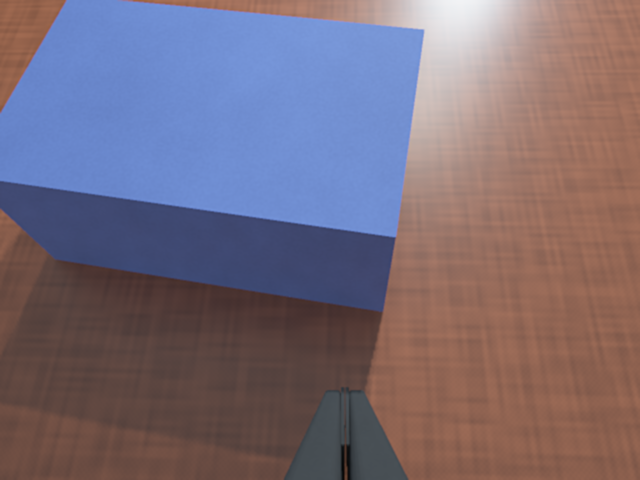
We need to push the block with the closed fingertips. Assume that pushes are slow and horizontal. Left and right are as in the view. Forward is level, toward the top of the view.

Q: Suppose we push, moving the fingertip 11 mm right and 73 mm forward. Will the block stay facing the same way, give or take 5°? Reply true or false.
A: false

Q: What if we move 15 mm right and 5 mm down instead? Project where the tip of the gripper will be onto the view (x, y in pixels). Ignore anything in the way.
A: (416, 420)

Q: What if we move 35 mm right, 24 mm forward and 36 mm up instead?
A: (554, 226)
